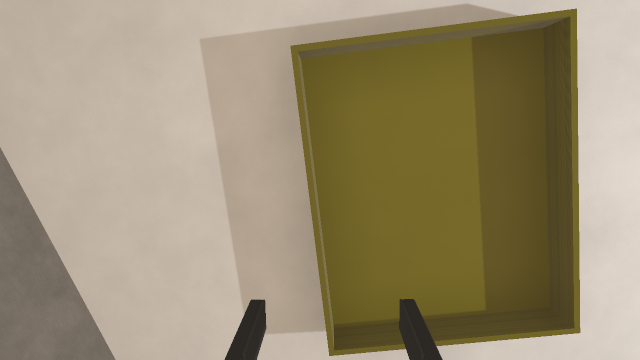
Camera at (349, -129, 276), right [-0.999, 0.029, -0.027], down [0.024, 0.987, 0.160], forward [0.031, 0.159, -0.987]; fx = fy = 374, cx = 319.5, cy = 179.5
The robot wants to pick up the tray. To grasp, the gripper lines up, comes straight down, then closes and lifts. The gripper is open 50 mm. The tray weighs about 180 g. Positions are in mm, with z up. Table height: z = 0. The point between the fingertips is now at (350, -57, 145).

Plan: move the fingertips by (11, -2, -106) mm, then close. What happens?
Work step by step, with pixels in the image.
Open fingertips: (276, 229) and (353, 228)
Their height above the table: 39 mm
Way in: clear.
Between the pads: nothing. They close 7 mm short of it.
Answer: The fingers miss it, and close on air.

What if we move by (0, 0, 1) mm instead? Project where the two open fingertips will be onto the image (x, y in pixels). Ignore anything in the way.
(265, 314) and (399, 314)

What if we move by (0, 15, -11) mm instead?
(272, 333) and (394, 333)

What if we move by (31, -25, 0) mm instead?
(178, 250) and (313, 249)

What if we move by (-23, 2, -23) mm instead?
(327, 290) and (442, 290)

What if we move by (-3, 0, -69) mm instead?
(292, 250) and (382, 250)

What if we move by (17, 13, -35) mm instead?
(244, 301) and (349, 300)

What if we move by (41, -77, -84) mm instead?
(211, 113) and (299, 111)
